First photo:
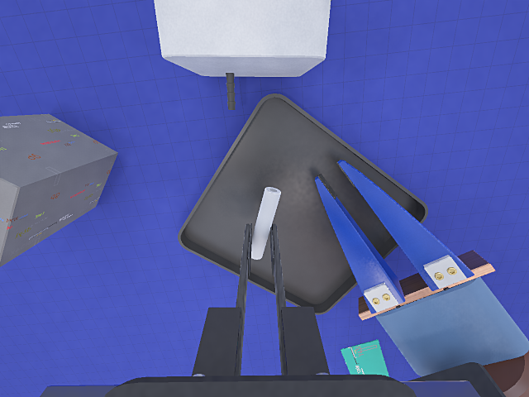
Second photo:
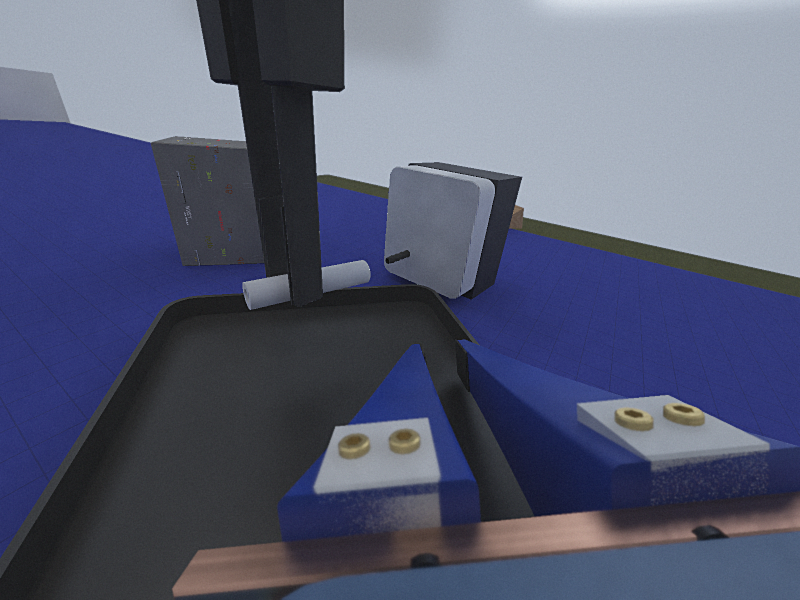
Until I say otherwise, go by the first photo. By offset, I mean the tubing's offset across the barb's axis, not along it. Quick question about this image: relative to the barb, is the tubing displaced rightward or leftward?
It's displaced rightward.
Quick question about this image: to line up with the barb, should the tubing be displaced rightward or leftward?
It should be displaced leftward.
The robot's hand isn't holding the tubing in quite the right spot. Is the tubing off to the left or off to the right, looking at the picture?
It's off to the right.
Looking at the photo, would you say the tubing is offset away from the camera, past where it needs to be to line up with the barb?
No
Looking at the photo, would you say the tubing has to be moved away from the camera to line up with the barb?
Yes
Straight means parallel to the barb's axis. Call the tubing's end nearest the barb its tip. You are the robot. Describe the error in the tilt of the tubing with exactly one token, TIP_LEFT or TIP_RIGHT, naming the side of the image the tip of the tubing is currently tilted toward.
TIP_RIGHT
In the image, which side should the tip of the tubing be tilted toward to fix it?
Left
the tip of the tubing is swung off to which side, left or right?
right
